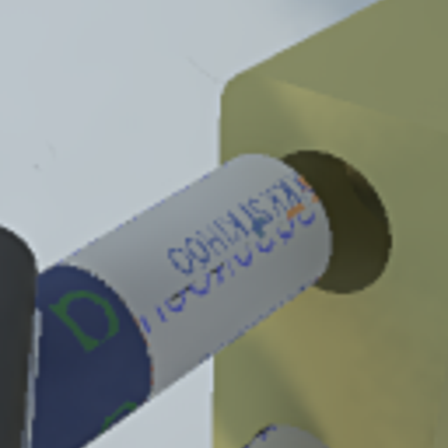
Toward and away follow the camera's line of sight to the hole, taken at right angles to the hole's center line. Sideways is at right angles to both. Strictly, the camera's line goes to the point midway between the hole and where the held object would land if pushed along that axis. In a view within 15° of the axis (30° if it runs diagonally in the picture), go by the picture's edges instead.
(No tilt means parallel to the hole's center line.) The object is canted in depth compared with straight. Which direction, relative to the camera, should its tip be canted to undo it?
Away from the camera
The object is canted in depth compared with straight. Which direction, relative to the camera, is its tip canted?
Toward the camera
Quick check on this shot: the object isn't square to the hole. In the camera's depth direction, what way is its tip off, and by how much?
Toward the camera, 2°
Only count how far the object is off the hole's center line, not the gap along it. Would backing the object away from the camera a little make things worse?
Yes
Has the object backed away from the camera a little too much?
Yes
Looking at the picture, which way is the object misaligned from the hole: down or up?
Up
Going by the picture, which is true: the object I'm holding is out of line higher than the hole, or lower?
higher
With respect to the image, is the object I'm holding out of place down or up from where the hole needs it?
up
